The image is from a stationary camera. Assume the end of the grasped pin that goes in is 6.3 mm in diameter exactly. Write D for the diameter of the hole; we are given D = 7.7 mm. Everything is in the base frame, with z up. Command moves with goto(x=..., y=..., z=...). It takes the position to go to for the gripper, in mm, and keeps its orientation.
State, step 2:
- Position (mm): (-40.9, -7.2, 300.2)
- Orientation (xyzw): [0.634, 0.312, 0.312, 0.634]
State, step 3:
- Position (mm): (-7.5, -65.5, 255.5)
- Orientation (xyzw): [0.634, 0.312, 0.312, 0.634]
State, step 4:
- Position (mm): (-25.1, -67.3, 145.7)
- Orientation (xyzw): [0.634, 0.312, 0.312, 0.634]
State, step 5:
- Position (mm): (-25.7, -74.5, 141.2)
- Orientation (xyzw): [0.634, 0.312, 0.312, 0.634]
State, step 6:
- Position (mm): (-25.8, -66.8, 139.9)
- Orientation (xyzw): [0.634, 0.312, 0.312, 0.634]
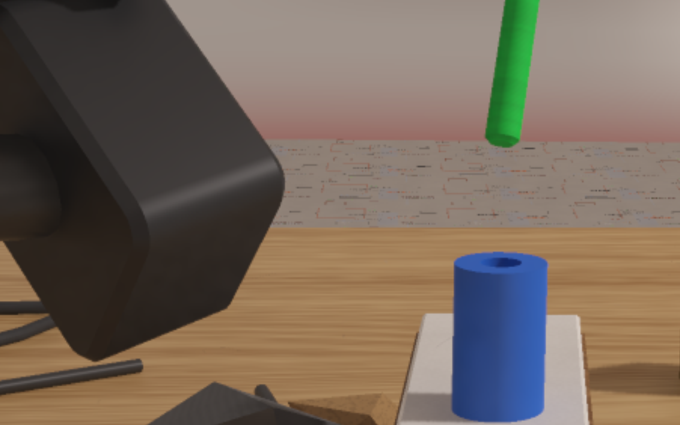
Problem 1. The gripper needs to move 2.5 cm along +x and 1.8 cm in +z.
goto(x=-0.8, y=-66.8, z=157.9)
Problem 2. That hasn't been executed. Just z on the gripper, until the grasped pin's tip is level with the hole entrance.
goto(x=-25.8, y=-66.8, z=117.2)
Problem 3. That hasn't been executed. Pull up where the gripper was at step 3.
(-7.5, -65.5, 255.5)
